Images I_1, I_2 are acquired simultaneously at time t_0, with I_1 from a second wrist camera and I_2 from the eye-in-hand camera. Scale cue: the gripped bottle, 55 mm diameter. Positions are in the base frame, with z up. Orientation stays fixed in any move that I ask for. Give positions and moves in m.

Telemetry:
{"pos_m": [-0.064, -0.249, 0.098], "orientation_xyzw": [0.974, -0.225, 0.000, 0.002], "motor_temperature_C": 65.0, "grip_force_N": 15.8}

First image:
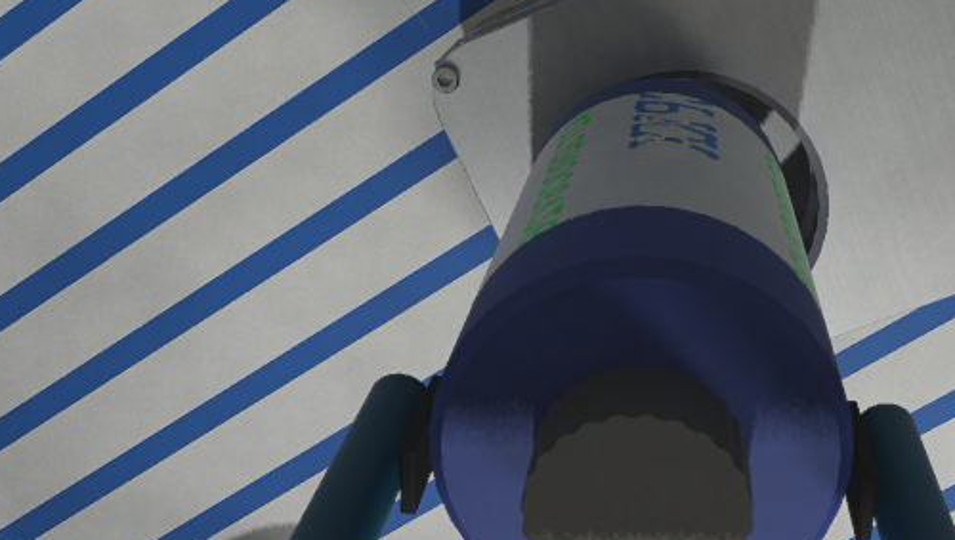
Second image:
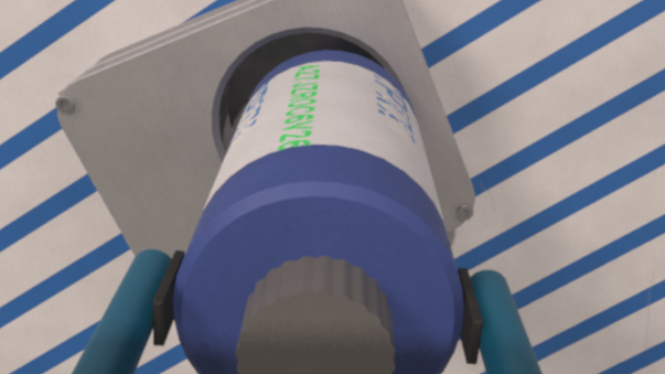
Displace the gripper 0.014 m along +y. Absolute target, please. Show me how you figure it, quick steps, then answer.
Now at [-0.064, -0.249, 0.098]
Move by [0.000, 0.014, 0.000]
x: -0.064 + 0.000 = -0.064
y: -0.249 + 0.014 = -0.235
z: 0.098 + 0.000 = 0.098
Final answer: [-0.064, -0.235, 0.098]
